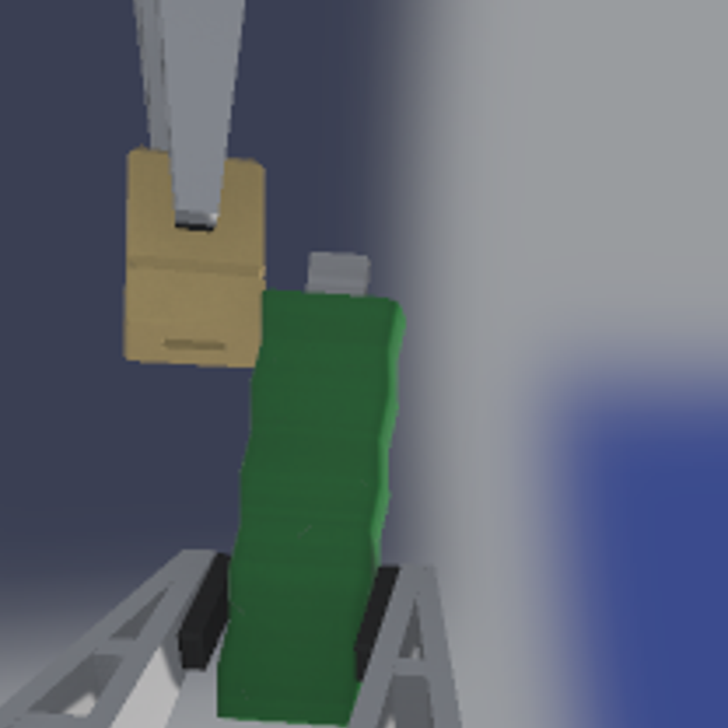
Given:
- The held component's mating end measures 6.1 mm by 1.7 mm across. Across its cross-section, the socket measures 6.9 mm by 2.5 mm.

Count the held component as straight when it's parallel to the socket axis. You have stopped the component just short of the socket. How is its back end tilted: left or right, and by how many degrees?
Left, 7°
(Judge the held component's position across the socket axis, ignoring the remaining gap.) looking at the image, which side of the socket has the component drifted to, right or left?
right
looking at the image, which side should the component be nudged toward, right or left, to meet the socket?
left
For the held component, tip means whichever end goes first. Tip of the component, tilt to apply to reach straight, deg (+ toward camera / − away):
-10°
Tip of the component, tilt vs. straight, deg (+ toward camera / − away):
10°
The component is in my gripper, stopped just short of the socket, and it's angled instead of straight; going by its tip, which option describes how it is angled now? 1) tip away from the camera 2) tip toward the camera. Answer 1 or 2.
2
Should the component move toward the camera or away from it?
away
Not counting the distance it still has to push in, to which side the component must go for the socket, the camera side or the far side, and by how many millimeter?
To the far side, 23.6 mm.
